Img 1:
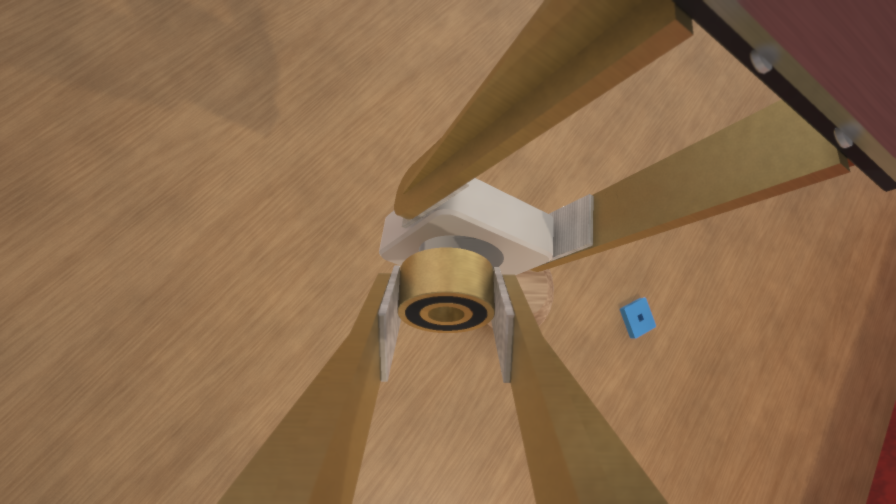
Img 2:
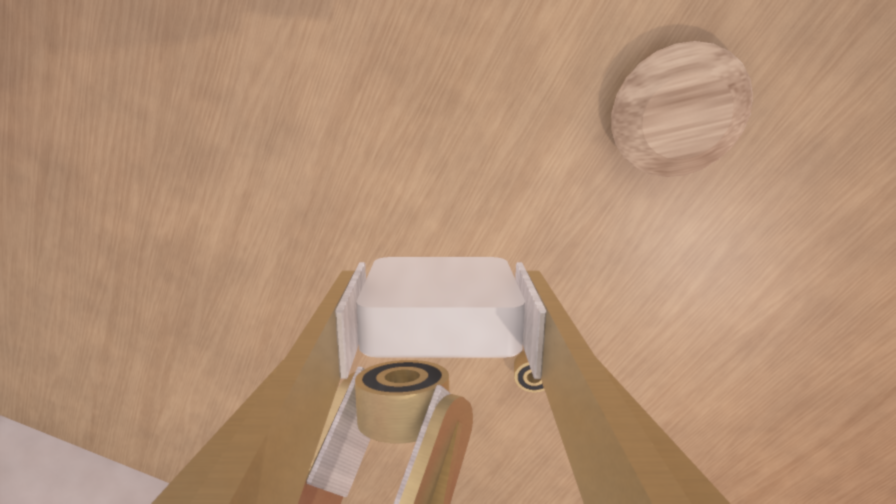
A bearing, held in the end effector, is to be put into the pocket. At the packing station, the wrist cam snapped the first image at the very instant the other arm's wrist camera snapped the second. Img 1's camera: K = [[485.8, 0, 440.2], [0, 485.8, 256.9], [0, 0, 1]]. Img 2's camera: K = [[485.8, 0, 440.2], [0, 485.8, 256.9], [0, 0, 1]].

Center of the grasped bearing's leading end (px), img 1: (446, 272)
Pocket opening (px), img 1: (461, 255)
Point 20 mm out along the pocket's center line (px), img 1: (455, 301)
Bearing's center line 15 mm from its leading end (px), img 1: (446, 309)
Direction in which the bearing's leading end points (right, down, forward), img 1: [0.02, -0.85, 0.52]
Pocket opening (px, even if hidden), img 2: (436, 325)
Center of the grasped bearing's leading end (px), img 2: (402, 376)
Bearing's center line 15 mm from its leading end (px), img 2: (403, 414)
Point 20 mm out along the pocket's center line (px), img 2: (436, 372)
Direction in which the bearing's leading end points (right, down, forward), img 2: [-0.03, -0.99, -0.14]
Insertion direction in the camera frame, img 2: [0.00, -0.96, -0.28]
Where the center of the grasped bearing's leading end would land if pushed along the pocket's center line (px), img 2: (401, 338)
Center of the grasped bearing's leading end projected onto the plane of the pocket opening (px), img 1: (451, 236)

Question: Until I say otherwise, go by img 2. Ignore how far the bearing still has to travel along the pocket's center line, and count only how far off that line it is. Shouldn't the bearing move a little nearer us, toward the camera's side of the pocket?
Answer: No

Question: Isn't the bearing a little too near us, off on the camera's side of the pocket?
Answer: Yes

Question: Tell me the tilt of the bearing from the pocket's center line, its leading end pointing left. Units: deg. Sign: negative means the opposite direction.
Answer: 1

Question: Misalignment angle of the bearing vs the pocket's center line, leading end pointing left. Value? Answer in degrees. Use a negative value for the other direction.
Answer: 1

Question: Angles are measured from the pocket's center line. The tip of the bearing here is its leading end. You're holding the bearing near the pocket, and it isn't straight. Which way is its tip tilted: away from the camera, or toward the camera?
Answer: away

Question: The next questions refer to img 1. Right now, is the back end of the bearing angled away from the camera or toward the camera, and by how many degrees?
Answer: Toward the camera, 6 degrees

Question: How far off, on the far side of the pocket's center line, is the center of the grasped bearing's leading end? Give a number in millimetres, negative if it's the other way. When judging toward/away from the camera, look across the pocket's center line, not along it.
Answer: -16.0

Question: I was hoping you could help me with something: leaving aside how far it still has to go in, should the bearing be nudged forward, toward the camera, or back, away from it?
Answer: back
